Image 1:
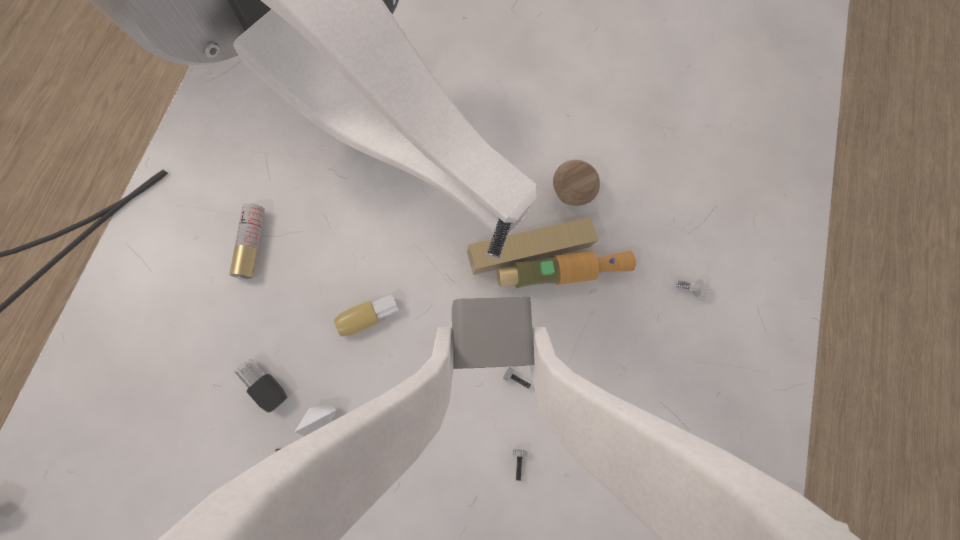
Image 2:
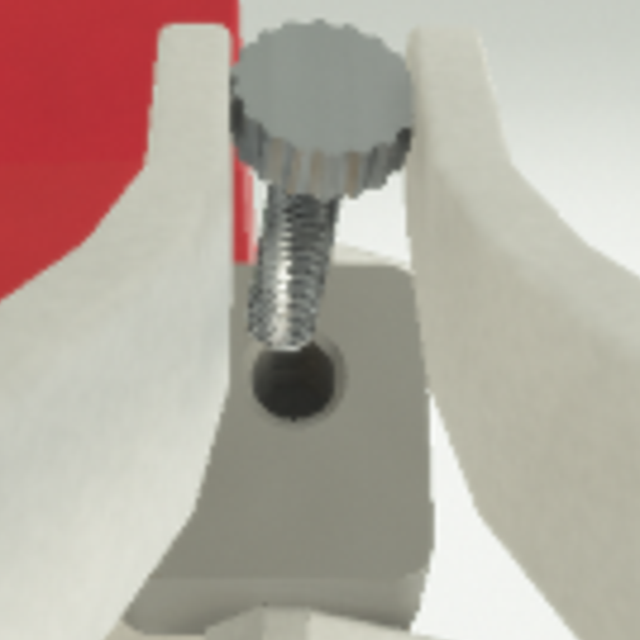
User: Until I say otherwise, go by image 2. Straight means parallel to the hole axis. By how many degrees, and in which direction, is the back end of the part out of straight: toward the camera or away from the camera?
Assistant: 22°, away from the camera
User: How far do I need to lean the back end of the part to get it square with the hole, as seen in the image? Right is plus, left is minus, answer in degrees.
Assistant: -7°
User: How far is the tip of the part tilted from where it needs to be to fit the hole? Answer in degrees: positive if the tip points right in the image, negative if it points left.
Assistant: -7°
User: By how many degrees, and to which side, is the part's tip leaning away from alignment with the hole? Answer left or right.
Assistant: 7 degrees, left
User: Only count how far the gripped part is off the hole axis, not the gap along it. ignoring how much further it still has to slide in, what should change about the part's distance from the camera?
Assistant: make it farther
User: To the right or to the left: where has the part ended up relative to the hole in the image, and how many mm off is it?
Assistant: To the left, 1 mm
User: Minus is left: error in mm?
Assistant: -1 mm
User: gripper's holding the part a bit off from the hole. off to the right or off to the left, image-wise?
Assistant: to the left
